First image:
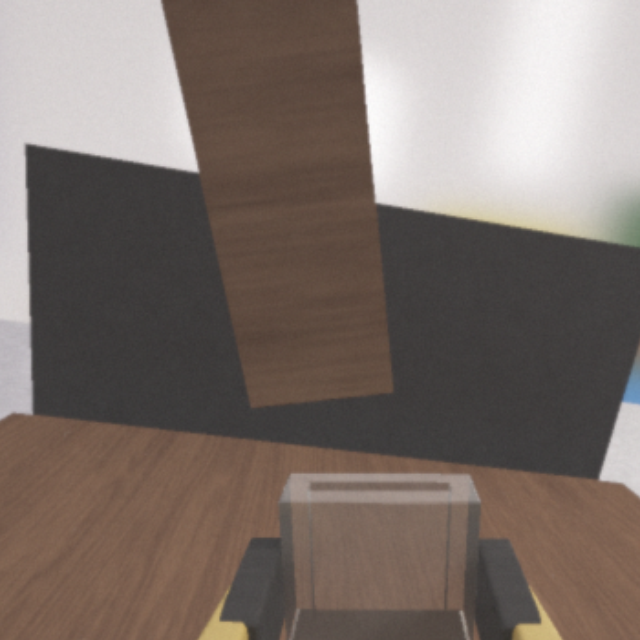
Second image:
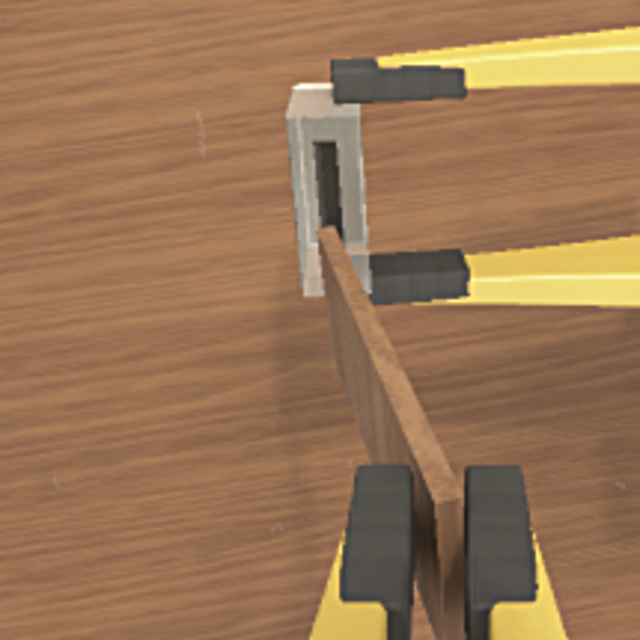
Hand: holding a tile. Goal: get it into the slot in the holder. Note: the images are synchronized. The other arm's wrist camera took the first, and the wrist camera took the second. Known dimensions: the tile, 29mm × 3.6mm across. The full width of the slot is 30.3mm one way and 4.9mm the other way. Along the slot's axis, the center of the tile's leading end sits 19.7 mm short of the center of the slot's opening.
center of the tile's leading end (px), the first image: (322, 397)
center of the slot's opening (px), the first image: (379, 486)
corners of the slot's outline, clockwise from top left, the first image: (310, 482), (448, 482), (451, 491), (307, 491)
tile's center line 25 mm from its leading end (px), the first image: (303, 273)
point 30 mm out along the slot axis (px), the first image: (379, 346)
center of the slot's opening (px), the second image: (330, 209)
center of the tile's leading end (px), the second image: (332, 292)
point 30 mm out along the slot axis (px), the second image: (328, 255)
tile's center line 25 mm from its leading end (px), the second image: (357, 352)
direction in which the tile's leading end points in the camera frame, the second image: [-0.29, -0.45, 0.85]
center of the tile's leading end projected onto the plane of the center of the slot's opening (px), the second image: (333, 259)
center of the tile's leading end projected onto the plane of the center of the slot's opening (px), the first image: (325, 486)

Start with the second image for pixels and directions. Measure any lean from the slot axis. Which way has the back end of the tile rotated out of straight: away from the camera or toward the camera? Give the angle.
Away from the camera, 4°

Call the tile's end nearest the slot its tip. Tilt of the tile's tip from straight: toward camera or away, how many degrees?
Toward, 4°

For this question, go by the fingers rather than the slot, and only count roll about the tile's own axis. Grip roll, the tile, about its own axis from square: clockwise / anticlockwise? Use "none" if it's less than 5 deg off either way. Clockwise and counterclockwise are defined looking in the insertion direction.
none

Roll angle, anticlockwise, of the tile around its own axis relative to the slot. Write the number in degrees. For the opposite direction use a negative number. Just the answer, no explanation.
+3

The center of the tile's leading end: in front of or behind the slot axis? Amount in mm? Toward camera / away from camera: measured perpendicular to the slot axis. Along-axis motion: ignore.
11.5 mm behind
